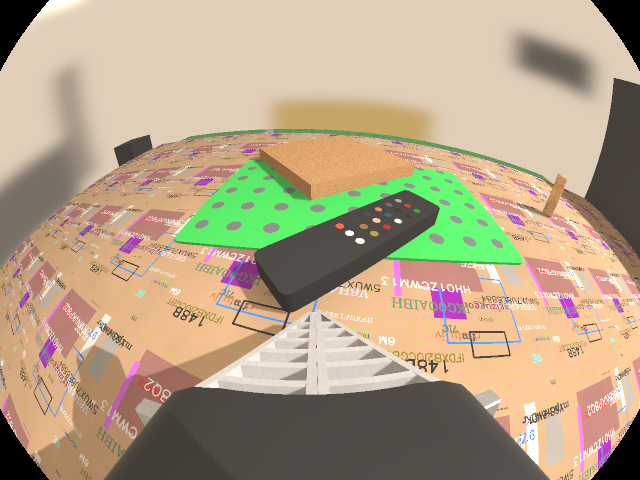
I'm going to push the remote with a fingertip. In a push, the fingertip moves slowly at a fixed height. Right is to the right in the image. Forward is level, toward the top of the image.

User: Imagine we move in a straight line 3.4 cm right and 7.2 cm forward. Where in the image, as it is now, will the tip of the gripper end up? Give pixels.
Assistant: [359, 242]

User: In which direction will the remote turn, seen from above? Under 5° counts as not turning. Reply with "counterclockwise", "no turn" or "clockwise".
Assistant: clockwise

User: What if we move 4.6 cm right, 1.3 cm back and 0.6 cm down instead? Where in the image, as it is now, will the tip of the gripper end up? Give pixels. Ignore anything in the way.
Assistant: [396, 344]

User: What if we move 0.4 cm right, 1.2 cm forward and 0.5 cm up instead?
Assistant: [323, 301]

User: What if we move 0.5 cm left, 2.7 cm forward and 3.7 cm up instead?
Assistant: [306, 241]

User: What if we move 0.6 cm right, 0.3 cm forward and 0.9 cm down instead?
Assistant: [325, 325]

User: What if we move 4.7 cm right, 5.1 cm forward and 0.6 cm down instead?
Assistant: [380, 266]
